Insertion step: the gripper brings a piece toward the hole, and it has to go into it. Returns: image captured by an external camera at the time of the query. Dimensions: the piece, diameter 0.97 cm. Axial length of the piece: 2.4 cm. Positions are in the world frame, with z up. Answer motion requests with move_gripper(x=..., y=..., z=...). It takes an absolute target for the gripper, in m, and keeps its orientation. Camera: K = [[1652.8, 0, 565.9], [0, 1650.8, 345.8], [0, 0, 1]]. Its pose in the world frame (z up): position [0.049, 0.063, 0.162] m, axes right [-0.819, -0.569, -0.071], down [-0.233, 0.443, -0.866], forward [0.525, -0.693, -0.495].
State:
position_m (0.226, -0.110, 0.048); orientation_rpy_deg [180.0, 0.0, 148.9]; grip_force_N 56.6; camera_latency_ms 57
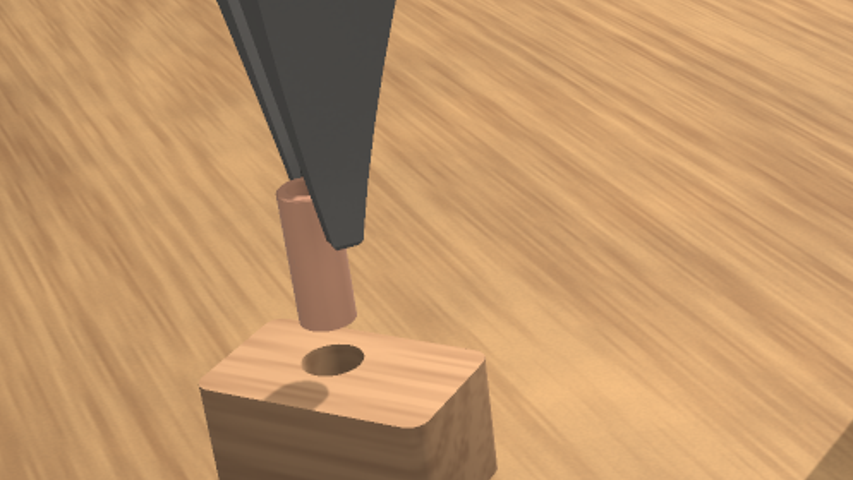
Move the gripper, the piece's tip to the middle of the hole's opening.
move_gripper(x=0.228, y=-0.112, z=0.038)
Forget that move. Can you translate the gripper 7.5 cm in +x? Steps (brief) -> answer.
Now at (0.226, -0.110, 0.048)
Move by (0.075, 0.000, 0.000)
x: 0.226 + 0.075 = 0.301
y: -0.110 + 0.000 = -0.110
z: 0.048 + 0.000 = 0.048
So: move_gripper(x=0.301, y=-0.110, z=0.048)
